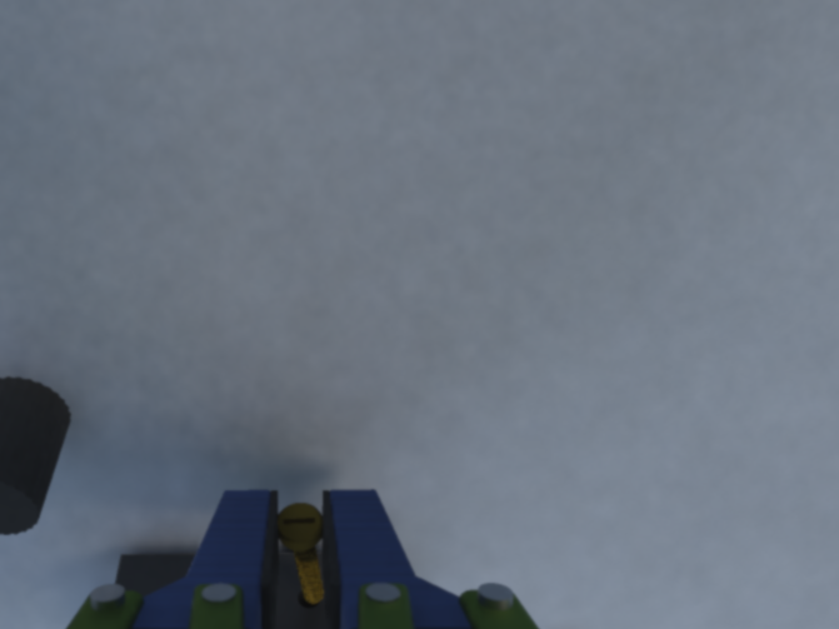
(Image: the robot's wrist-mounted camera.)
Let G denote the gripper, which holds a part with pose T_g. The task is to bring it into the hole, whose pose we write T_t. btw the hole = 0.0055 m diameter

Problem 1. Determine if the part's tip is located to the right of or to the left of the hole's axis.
right
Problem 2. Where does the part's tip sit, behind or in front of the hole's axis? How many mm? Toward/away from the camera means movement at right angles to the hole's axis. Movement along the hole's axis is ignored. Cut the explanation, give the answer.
in front, 0.4 mm
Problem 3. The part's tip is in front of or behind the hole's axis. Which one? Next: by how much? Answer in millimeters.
in front, 0.4 mm
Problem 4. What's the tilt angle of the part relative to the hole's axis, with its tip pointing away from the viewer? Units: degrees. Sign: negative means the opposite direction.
3
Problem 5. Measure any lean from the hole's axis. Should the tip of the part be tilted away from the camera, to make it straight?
No
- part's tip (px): (313, 594)
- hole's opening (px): (309, 597)
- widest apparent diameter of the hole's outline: 23 px
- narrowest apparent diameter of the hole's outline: 21 px
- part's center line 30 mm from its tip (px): (300, 528)
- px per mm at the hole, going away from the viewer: 3.8
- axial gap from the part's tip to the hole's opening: 2.6 mm
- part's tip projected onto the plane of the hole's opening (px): (313, 599)
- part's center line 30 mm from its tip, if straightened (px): (313, 522)
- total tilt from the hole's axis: 6°
